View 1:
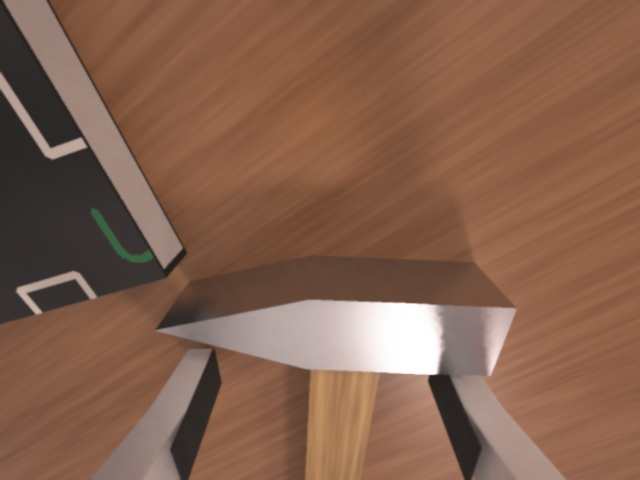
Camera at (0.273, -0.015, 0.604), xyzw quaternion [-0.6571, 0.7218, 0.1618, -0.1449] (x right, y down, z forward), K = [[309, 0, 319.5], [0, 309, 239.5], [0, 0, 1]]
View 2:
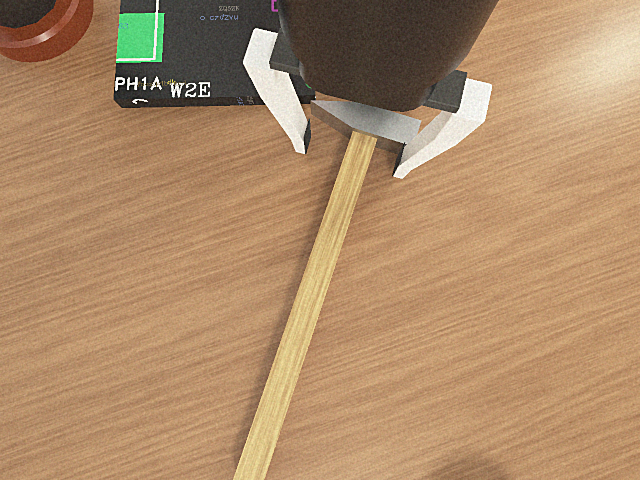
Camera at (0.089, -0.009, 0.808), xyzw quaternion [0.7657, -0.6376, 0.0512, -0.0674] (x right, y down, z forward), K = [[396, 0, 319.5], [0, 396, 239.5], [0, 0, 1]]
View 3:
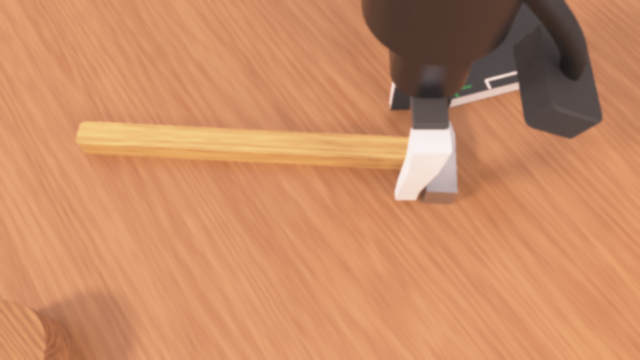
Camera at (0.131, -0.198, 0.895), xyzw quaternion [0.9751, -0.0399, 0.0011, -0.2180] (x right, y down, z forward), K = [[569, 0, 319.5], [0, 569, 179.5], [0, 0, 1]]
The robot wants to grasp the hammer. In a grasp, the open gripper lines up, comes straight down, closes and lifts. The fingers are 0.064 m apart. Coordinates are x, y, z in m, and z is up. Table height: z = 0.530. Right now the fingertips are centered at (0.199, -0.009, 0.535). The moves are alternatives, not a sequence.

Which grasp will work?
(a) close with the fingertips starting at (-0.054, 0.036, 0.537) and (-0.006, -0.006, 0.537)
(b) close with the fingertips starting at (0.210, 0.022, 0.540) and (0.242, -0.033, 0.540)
(b)

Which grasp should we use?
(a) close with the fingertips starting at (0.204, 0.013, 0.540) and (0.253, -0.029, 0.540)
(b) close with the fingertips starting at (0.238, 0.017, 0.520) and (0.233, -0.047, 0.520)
(a)

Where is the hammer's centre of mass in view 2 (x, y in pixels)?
(362, 154)

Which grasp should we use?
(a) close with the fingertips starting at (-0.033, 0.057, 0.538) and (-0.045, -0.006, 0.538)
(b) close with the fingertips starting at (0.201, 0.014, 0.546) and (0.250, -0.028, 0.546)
(b)

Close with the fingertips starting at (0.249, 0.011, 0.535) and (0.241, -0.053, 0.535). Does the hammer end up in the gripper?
No

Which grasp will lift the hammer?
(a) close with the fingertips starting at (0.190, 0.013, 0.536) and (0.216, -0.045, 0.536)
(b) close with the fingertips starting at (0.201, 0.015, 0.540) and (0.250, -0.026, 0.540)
(b)
